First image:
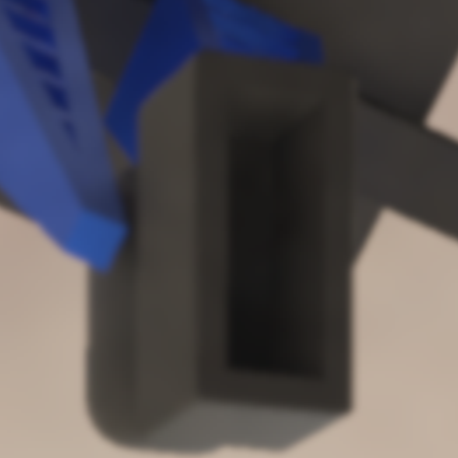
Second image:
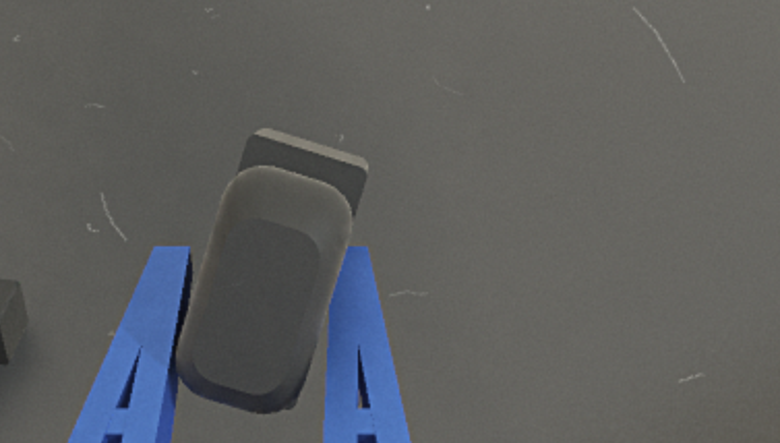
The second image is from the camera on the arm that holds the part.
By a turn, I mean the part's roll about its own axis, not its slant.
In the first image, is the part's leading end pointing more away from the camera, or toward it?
toward

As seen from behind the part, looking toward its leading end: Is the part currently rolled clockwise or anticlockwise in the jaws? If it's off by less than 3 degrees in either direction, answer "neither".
clockwise

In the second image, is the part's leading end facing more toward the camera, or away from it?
away

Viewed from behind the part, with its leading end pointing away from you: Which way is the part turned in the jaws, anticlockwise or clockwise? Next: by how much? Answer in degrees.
17 degrees clockwise
